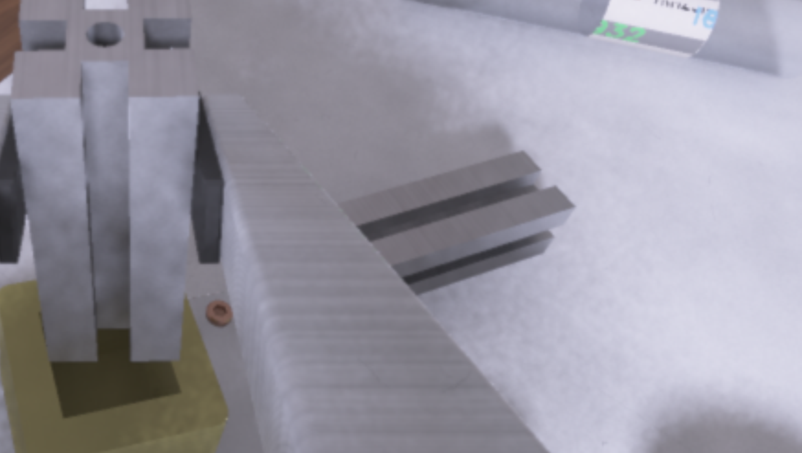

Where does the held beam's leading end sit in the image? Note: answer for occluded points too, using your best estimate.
[114, 303]
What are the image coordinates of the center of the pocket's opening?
[107, 351]
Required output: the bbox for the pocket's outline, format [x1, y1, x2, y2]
[38, 291, 181, 418]
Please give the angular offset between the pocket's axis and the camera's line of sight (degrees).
30
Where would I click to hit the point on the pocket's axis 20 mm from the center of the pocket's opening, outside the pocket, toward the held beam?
[116, 286]
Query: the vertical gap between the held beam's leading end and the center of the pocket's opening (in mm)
15
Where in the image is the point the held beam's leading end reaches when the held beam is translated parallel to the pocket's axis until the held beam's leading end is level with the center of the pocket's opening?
[107, 351]
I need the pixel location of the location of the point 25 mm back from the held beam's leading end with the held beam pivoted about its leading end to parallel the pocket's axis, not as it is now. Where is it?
[126, 206]
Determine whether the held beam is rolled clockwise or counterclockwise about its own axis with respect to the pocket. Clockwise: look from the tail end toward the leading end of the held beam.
clockwise
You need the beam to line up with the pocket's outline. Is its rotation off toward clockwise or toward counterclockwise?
It's off toward clockwise.
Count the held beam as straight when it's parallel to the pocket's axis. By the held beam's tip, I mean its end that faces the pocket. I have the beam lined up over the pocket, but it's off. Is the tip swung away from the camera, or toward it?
Away from the camera.
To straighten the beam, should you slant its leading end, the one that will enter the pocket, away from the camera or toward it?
toward
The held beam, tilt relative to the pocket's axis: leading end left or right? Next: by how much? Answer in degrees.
5 degrees right
